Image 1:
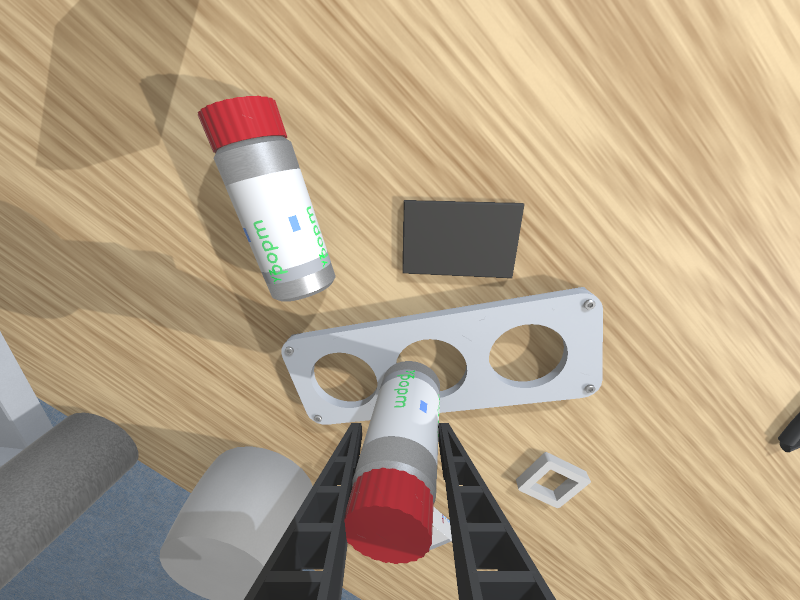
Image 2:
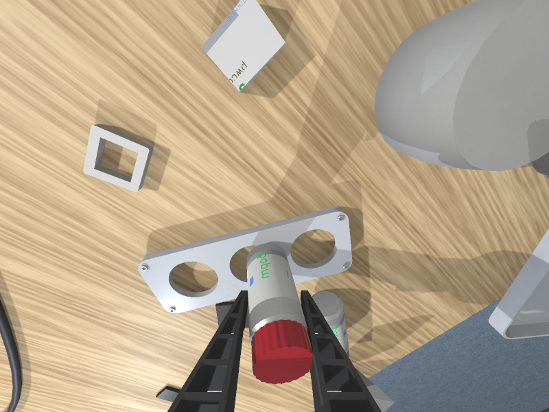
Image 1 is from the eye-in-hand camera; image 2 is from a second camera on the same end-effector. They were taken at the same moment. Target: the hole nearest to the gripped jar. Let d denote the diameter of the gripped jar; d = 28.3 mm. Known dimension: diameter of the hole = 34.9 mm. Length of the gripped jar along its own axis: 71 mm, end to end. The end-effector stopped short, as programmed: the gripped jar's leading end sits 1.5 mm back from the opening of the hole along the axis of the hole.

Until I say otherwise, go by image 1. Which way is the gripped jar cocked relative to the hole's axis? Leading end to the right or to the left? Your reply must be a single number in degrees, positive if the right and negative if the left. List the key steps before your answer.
Leading end at (411, 382)
50 mm back along its center line: (396, 472)
If it were straight, that would be at (401, 473)
The difference has a component of 5.2 px to the left
At about 2.84 px/mm, that's 5.2 / 2.84 = 1.8 mm
Its back end leans asin(1.8 / 50) = 2° that way, so its leading end points to the right
=> 2
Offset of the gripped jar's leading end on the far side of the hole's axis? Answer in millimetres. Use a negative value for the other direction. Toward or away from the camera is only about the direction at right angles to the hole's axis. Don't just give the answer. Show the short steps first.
Image 1: leading end at (411, 382), hole at (430, 370)
Image 2: leading end at (266, 257), hole at (253, 265)
Let g be the gap along the axis, d the offset away from image 1's camera, and s the offset to the right in image 1
s ≈ -9.1 mm
In image 1 it looks 6.5 mm out along the axis: 0.59 g + 0.81 d + 0.04 s = 6.5
In image 2 it looks -4.5 mm out along the axis: 0.66 g - 0.76 d = -4.5
Solving: g = 1.6 mm, d = 7.3 mm
=> 7.3
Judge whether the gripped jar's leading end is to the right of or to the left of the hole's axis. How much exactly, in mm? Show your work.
Leading end at (411, 382), hole at (430, 370)
Gap along the axis ≈ 1.5 mm
Pushed straight in, it lands at (411, 380)
Its miss has a component of 18.4 px to the left
Scale that way ≈ 2.03 px/mm
Offset = 18.4 / 2.03 = 9.1 mm
=> Left, 9.1 mm
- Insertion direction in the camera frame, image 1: [0.10, -0.40, 0.91]
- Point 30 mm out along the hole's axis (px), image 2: (254, 298)
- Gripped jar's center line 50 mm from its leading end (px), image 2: (276, 321)
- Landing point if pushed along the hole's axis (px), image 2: (266, 256)
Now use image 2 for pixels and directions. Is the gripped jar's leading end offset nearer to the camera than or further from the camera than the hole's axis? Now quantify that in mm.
Nearer, 6.9 mm
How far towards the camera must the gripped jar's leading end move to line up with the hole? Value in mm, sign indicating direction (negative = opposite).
-6.9
